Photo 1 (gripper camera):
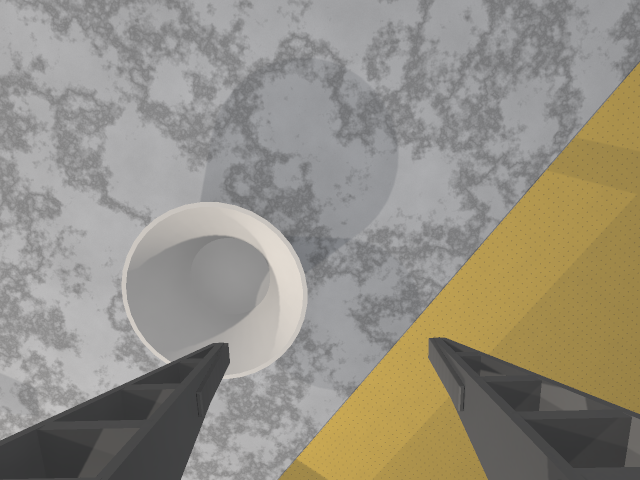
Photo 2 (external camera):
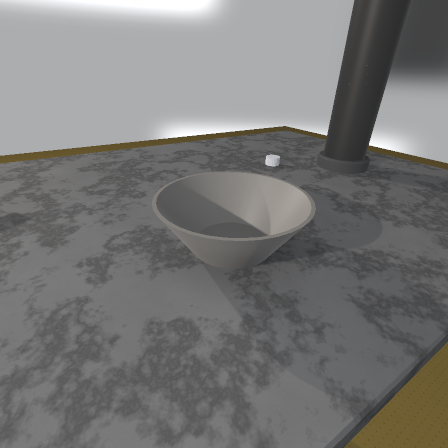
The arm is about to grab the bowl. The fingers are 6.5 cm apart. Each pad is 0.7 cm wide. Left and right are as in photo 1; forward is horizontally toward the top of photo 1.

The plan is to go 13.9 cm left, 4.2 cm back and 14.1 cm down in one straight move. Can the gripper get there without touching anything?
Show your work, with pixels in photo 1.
Path of the gripper's tip: (328, 350) to (138, 307)
Height above the table: 20.2 cm to 6.1 cm
Nothing is in the way.
Answer: Yes.
